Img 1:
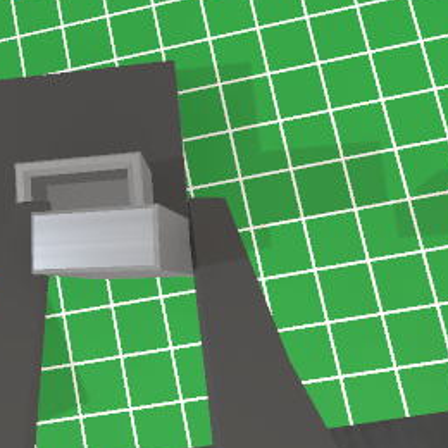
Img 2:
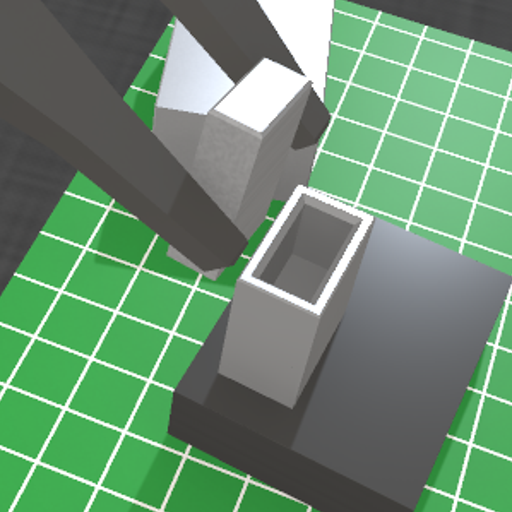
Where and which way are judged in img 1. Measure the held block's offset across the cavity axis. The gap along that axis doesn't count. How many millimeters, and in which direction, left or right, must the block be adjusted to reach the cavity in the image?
14.6 mm, left
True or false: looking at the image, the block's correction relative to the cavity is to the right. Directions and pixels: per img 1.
False
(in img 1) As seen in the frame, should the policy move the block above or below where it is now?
Above
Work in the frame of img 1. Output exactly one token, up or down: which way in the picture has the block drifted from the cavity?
down
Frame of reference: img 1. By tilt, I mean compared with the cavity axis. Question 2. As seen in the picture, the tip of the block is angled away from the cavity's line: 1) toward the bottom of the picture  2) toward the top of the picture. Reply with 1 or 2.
1
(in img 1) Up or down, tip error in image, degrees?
Down 2°
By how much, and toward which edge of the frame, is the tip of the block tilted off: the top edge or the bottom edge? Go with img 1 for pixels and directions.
2° toward the bottom edge
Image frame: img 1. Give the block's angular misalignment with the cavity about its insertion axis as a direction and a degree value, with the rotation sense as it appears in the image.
clockwise 2 deg
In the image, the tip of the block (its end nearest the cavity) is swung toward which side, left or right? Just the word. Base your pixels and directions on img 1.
right
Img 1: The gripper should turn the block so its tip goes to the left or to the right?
So the tip goes to the left.
